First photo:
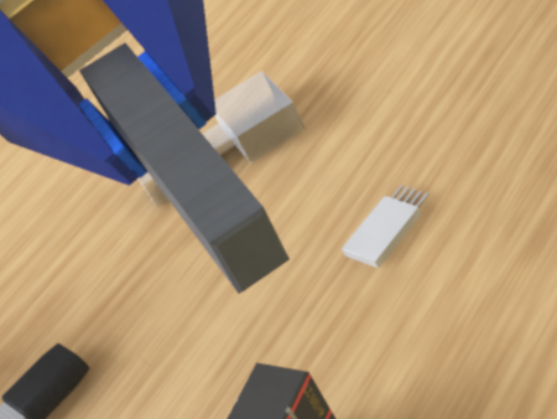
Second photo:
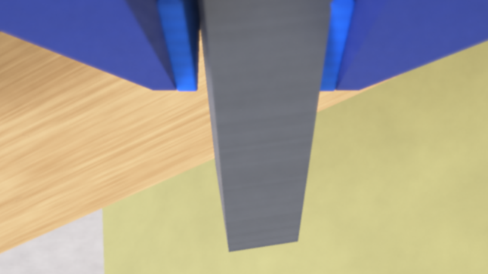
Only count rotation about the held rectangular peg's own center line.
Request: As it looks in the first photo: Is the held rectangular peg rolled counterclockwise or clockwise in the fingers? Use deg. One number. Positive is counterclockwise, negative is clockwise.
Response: -9
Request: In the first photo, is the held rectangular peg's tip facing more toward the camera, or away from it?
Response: toward
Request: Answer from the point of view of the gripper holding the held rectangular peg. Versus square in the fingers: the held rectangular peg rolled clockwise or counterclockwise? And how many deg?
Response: counterclockwise, 9 deg
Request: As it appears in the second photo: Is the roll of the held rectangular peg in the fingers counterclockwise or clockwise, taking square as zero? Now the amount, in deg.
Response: counterclockwise, 9 deg
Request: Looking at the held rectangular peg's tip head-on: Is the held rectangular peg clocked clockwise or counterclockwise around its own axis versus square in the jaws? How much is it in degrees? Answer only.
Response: clockwise, 9 deg
